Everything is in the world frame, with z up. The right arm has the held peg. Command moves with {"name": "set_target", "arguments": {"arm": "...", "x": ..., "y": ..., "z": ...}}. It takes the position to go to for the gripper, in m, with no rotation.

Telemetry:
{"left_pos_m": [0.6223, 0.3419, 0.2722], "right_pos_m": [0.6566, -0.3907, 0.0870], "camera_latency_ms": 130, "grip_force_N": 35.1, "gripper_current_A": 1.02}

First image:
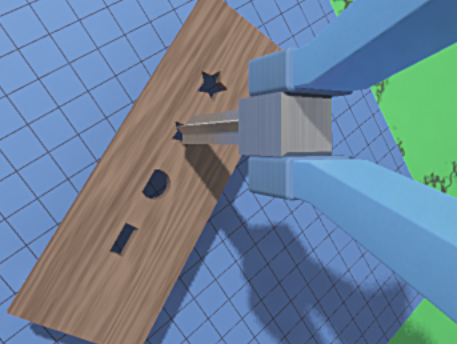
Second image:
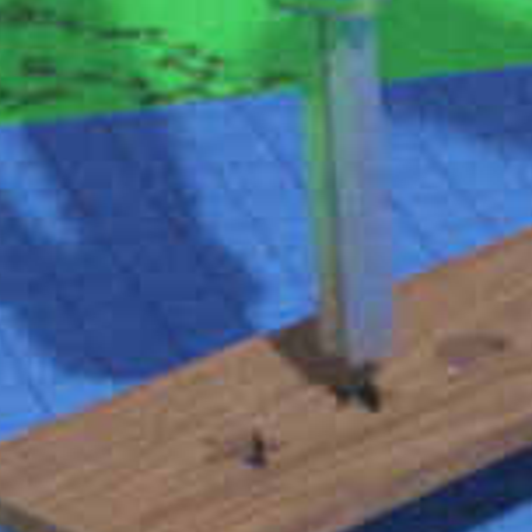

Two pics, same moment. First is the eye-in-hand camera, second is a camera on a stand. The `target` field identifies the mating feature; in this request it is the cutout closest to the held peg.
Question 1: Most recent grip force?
35.1 N
